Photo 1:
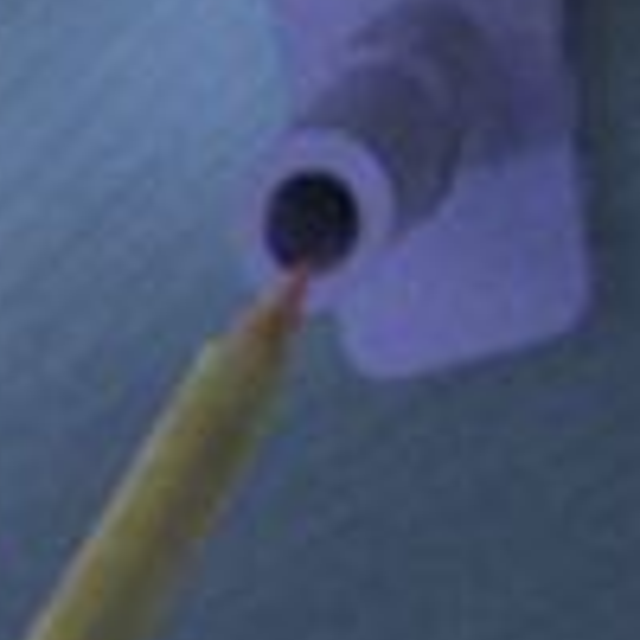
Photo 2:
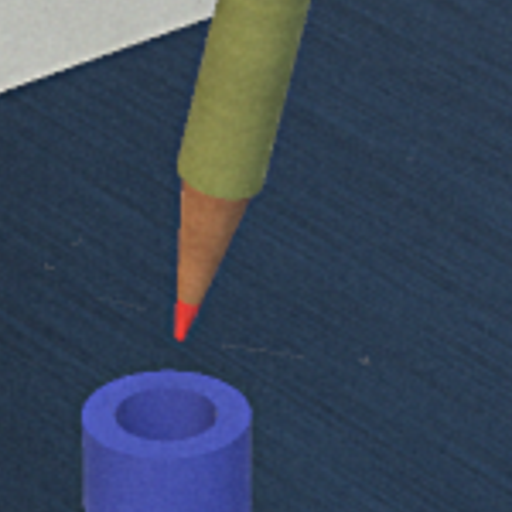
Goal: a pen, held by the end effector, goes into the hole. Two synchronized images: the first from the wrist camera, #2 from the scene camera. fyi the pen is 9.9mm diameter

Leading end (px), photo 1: [308, 265]
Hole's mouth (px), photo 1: [310, 224]
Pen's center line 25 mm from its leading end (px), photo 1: [232, 394]
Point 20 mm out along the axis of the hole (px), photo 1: [266, 282]
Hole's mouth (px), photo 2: [166, 414]
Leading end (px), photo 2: [179, 337]
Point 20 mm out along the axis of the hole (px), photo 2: [163, 261]
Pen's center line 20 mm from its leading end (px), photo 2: [215, 192]
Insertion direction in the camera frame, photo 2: [-0.02, 0.84, 0.55]
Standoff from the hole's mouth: 9 mm
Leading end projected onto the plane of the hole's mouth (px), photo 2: [180, 405]
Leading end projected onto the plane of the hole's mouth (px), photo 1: [326, 240]

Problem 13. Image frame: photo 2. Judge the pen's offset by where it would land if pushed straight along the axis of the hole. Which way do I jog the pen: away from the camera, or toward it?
toward

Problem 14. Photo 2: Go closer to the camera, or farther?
Closer.

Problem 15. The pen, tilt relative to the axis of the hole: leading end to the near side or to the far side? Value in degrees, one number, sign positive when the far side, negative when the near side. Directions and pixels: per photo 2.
4

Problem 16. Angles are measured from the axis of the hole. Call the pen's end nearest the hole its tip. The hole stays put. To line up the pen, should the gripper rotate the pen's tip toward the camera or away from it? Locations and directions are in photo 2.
Rotate the tip 4° toward the camera.

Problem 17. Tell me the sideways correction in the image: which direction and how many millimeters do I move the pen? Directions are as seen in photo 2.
Left, 2 mm

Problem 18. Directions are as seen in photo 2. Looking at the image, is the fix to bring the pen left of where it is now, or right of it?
The fix is to bring it left.

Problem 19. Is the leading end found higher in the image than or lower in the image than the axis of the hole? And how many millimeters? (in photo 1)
1 mm lower

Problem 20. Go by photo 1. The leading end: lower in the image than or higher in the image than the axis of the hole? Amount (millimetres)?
1 mm lower
